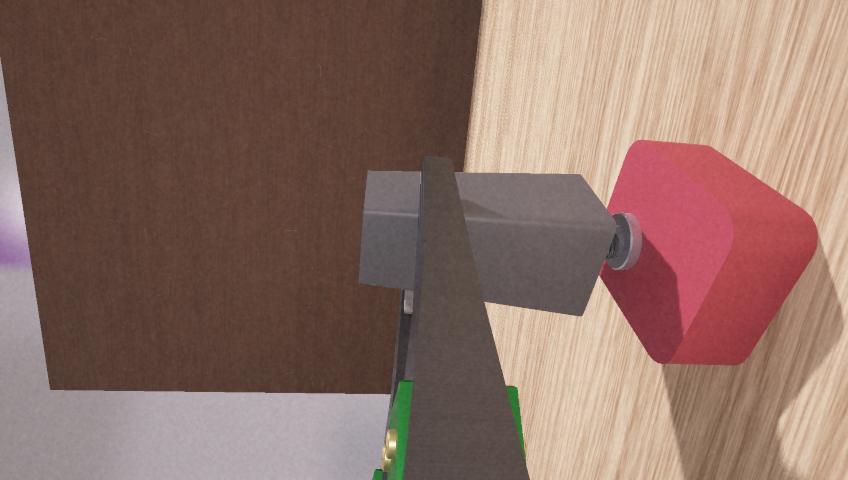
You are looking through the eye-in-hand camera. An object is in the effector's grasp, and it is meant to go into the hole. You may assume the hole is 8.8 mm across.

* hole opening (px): [615, 241]
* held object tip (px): [613, 246]
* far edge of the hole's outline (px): [608, 240]
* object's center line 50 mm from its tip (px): [450, 232]
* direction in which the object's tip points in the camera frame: [0.99, 0.08, 0.11]
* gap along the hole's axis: 0 mm
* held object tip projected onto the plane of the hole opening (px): [614, 246]

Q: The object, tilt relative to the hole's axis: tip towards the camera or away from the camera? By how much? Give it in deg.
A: towards, 1 degree

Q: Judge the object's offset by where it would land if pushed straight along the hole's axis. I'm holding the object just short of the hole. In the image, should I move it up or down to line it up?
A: up

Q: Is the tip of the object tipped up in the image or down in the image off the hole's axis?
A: down
